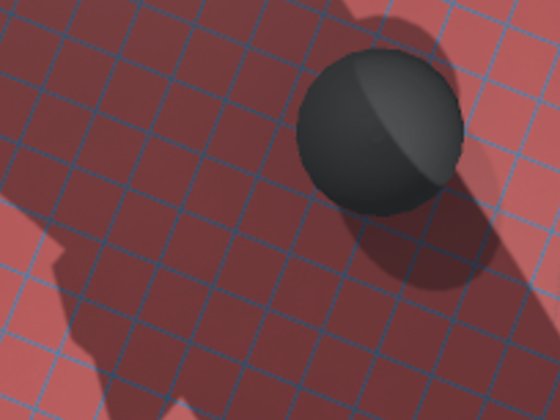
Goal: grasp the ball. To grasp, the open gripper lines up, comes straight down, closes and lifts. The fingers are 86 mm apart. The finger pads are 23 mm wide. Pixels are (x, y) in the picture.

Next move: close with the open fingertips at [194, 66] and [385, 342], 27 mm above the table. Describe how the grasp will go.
A finger catches its edge, and pushes it aside.
